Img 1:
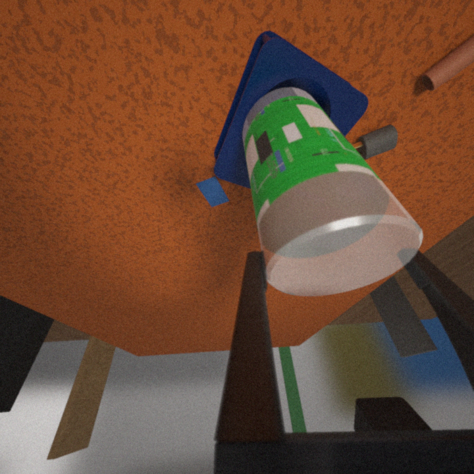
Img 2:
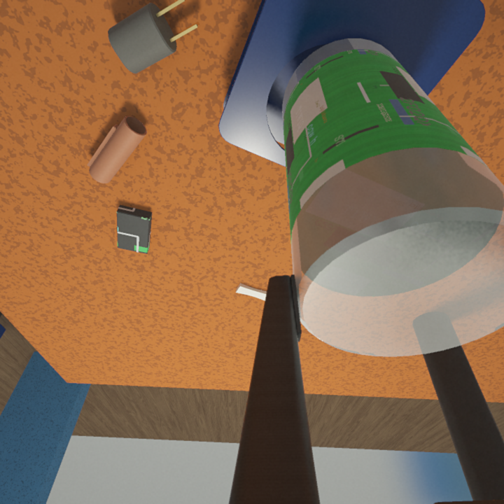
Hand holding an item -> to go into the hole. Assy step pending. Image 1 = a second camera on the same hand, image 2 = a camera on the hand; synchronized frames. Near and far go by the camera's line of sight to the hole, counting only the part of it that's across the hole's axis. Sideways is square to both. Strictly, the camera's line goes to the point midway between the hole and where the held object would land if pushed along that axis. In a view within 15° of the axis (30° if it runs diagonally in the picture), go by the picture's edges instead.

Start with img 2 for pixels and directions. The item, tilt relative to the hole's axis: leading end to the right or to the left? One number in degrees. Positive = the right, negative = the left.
0
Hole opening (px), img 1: (289, 125)
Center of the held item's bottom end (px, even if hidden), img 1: (280, 132)
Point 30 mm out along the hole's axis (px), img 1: (298, 143)
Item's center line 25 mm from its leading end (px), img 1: (286, 146)
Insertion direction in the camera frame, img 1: [-0.06, -0.78, 0.62]
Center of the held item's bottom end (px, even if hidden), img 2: (340, 105)
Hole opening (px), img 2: (324, 110)
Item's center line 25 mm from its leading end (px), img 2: (348, 125)
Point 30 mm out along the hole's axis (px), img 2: (331, 135)
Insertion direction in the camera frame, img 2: [0.04, -0.72, 0.69]
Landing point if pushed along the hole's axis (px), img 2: (340, 103)
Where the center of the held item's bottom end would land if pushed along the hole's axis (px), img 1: (279, 130)
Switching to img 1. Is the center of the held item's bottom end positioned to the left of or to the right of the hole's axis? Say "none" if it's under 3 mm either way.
Left
